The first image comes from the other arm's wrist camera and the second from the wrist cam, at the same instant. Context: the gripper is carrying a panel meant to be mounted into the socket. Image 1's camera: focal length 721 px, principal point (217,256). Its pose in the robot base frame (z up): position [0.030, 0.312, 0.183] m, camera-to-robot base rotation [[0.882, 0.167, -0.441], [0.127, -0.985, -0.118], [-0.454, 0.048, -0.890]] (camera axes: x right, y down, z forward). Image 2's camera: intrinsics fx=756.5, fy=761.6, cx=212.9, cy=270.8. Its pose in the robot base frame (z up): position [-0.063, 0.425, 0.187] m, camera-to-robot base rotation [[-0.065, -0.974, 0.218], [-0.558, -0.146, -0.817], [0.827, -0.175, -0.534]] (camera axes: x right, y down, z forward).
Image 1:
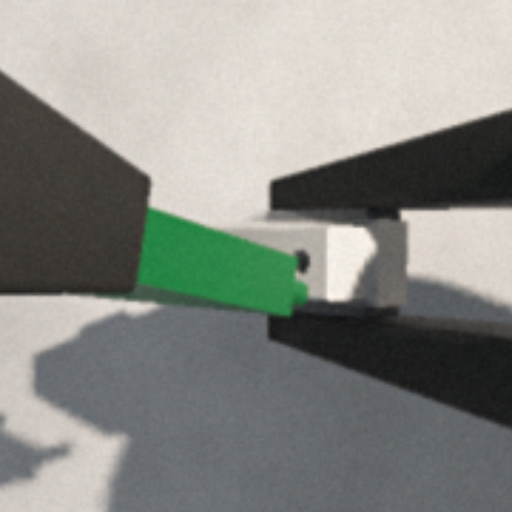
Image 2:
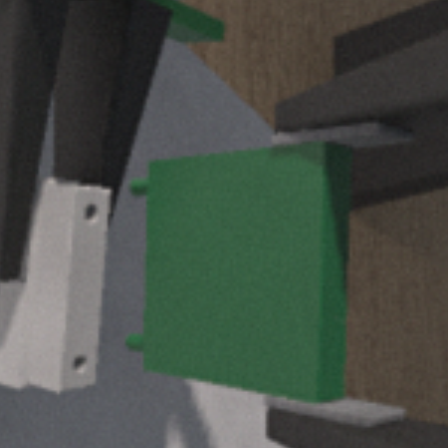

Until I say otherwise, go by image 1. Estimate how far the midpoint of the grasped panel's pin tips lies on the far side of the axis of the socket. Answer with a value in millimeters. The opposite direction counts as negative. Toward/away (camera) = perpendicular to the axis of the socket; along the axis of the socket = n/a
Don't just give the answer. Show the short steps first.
Image 1: leading end at (208,287), socket at (220,259)
Image 2: leading end at (132,264), socket at (85,289)
Let g be the gap along the axis, d the offset away from image 1's camera, and s the offset downward in image 1
s ≈ 4.8 mm
In image 1 it looks 2.0 mm out along the axis: 0.69 g + 0.73 d - 0.02 s = 2.0
In image 2 it looks -7.4 mm across the axis (down is positive): 0.98 d - 0.2 s = -7.4
Solving: g = 10.0 mm, d = -6.6 mm
Answer: -6.6

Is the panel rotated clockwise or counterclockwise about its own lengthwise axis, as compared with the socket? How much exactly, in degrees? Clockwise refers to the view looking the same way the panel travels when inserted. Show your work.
Across its leading end, its midline runs from (206,299) to (210,276)
Matched to the socket, that would run from (206,299) to (210,276)
So it's rolled about 0°
Answer: 0 deg

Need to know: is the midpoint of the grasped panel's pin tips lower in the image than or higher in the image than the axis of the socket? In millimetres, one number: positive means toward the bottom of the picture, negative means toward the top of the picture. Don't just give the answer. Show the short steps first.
Leading end at (208,287), socket at (220,259)
Gap along the axis ≈ 10.0 mm
Pushed straight in, it lands at (248,286)
Its miss has a component of 27.0 px toward the bottom of the picture
Scale that way ≈ 5.64 px/mm
Offset = 27.0 / 5.64 = 4.8 mm
Answer: 4.8

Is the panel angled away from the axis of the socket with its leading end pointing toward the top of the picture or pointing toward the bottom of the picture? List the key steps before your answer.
Leading end at (208,287)
10 mm back along its center line: (167,278)
If it were straight, that would be at (163,289)
The difference has a component of 11.5 px toward the top of the picture
At about 6.51 px/mm, that's 11.5 / 6.51 = 1.8 mm
Its rear end leans asin(1.8 / 10) = 10° that way, so its leading end points toward the bottom of the picture
Answer: Down

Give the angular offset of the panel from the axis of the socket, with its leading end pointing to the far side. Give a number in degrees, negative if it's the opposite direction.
5

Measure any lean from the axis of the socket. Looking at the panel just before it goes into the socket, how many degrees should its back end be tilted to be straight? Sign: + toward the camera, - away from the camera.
-5°
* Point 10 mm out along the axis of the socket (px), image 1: (180,259)
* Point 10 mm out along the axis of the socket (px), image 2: (117,294)
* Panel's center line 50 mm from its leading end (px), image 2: (301,272)
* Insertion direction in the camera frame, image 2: [-0.81, -0.11, 0.57]
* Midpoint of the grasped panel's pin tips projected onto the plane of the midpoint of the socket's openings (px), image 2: (101,260)

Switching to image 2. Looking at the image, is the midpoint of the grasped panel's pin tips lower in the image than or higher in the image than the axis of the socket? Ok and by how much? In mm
Higher, 7.3 mm
